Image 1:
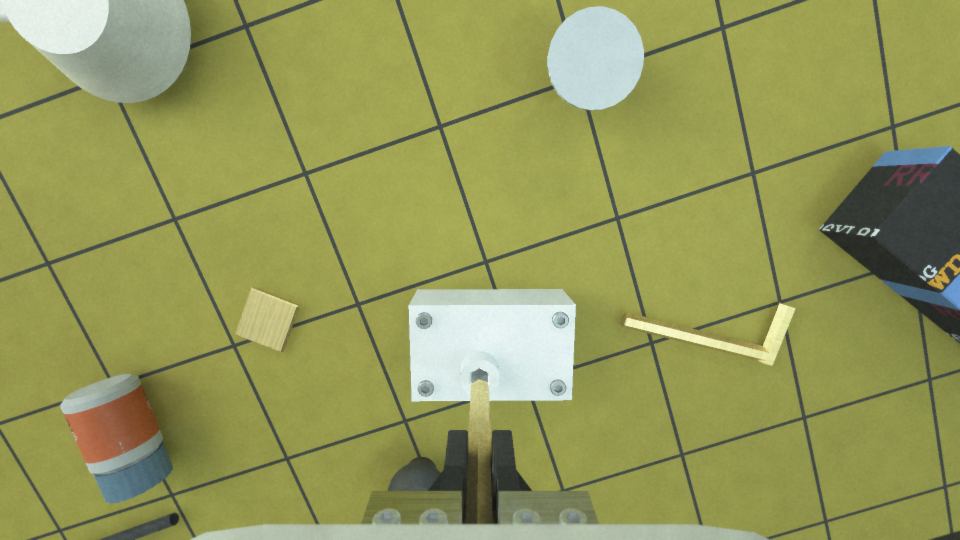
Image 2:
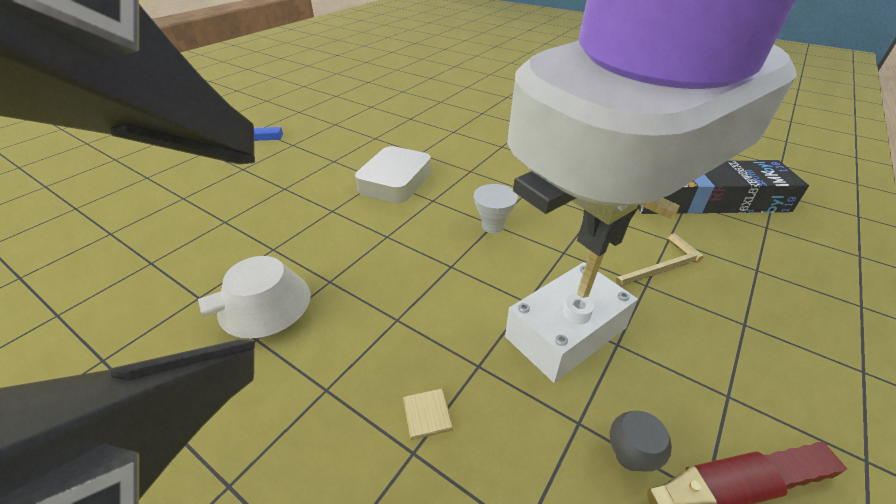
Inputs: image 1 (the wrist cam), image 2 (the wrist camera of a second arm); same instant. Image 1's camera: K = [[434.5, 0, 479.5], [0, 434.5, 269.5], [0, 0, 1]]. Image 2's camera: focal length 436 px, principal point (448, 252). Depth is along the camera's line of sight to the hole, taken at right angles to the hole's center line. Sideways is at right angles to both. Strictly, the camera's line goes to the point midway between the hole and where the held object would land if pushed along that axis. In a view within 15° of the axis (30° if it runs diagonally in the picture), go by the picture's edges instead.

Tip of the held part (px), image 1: (480, 387)
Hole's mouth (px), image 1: (479, 378)
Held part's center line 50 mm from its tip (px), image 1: (480, 498)
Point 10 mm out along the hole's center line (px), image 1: (480, 391)
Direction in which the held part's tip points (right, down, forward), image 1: [0.00, -0.24, 0.97]
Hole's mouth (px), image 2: (579, 303)
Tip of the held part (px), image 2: (582, 293)
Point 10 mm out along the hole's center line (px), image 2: (583, 289)
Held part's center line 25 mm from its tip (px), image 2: (595, 257)
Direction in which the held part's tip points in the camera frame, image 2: [-0.02, 0.73, 0.69]
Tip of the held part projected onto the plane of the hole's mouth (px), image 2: (579, 303)
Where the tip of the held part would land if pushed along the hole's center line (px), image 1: (479, 378)

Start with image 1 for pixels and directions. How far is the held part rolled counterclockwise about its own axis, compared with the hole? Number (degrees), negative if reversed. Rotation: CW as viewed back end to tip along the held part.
+9

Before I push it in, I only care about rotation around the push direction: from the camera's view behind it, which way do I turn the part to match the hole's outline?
Clockwise

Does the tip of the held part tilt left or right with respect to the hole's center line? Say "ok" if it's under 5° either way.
ok

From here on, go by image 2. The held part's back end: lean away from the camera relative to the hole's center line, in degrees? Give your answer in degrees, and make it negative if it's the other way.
-2

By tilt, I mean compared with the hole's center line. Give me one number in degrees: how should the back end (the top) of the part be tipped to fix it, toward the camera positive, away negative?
-2°
